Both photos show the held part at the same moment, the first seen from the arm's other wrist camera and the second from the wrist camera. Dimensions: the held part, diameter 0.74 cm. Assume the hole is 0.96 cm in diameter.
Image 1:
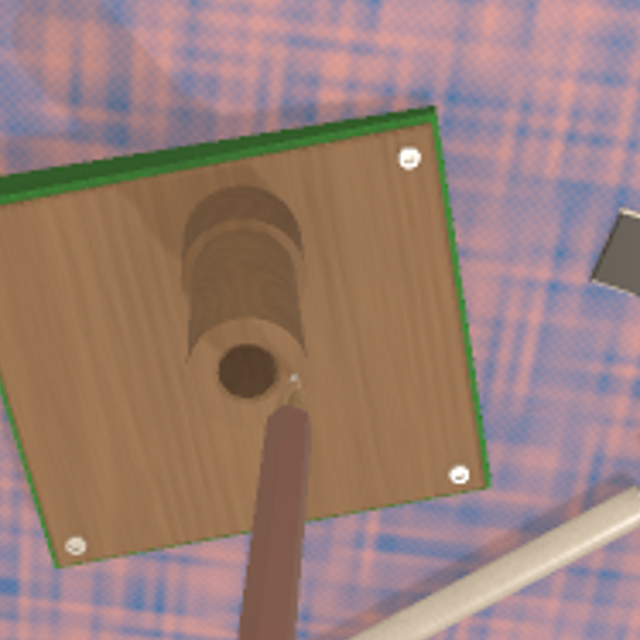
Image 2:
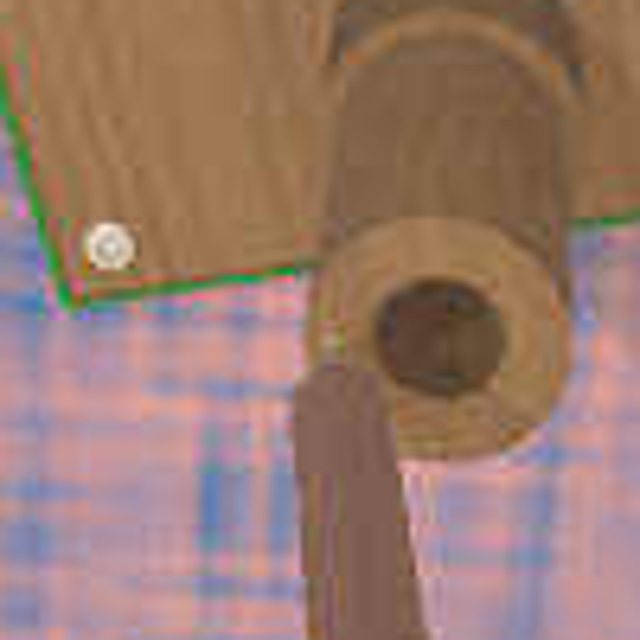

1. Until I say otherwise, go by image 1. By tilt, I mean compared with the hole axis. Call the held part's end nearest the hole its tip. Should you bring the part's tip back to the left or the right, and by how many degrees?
The left, 5.9°
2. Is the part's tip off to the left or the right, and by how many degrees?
The right, 5.9°
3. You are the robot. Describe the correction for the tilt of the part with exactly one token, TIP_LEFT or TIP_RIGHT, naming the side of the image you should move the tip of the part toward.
TIP_LEFT
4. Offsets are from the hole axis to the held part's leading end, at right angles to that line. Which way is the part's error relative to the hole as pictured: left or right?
Right
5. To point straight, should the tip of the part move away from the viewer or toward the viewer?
away
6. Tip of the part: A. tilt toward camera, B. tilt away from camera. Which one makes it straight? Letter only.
B
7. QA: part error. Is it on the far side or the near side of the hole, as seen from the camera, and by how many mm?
Far side, 1 mm
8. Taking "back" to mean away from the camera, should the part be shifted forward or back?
forward
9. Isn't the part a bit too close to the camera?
No
